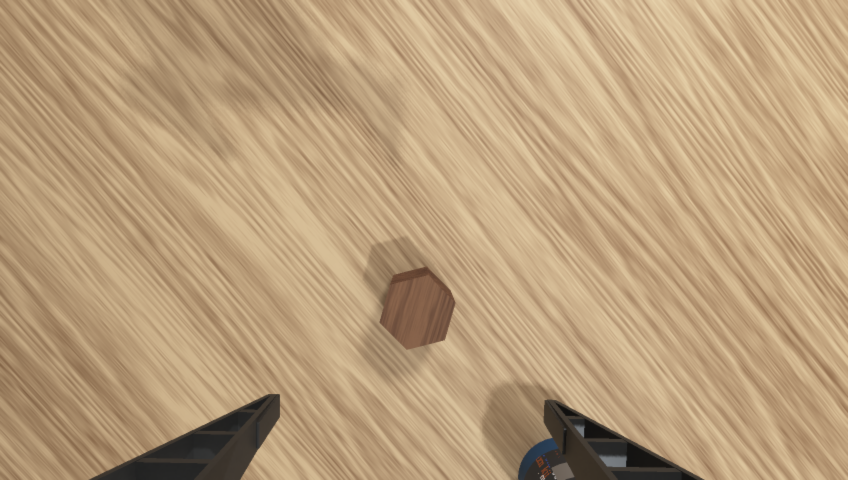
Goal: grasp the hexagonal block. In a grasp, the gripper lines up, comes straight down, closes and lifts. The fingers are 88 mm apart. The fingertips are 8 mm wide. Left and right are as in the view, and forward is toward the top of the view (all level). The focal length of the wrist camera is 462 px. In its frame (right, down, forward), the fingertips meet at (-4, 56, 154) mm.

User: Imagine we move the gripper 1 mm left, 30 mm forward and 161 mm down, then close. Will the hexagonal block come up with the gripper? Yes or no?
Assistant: No

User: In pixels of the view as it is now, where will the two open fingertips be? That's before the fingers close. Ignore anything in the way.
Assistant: (349, 260) and (479, 263)

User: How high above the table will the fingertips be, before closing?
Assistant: 13 mm

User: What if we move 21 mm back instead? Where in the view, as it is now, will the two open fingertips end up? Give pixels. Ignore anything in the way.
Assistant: (281, 465) and (542, 470)

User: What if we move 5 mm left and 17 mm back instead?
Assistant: (265, 456) and (527, 461)

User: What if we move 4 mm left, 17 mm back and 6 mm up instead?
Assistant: (265, 465) and (536, 470)
